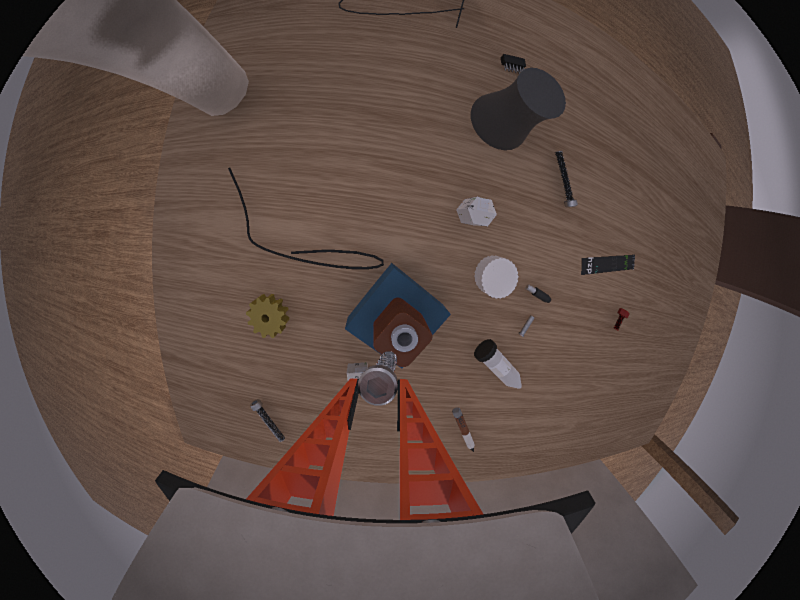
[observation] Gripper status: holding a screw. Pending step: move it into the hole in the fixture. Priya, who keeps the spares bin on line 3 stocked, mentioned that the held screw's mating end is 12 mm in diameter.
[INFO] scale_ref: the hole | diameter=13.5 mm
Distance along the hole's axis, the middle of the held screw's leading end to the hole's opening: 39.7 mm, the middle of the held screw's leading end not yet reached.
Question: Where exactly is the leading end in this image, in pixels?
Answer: [388, 358]
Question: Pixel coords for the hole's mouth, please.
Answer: [405, 340]
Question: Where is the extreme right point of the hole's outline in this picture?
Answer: [412, 338]
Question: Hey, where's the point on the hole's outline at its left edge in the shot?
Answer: [397, 341]
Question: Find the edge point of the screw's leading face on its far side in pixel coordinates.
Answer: [390, 366]
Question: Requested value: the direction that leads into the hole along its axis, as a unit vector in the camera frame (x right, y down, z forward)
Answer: [-0.09, -0.27, 0.96]
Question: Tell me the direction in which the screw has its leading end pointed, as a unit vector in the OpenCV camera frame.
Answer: [0.03, 0.03, 1.00]
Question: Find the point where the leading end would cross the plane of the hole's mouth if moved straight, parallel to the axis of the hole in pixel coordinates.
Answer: [386, 337]
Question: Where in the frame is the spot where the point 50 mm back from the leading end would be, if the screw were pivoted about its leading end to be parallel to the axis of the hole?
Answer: [394, 399]
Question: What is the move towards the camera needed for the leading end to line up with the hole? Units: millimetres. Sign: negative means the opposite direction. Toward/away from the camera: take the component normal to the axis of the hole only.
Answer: -6.2
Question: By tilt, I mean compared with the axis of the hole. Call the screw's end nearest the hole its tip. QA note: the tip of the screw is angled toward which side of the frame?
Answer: Right
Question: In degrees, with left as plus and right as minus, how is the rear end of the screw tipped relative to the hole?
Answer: +4°
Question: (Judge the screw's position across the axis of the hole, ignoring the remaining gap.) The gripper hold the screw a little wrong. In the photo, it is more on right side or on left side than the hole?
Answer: Left side
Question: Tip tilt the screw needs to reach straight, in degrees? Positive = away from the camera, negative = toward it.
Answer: -19°
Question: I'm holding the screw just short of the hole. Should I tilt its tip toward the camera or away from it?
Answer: Toward the camera.
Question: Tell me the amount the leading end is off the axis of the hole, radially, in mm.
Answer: 16.5 mm
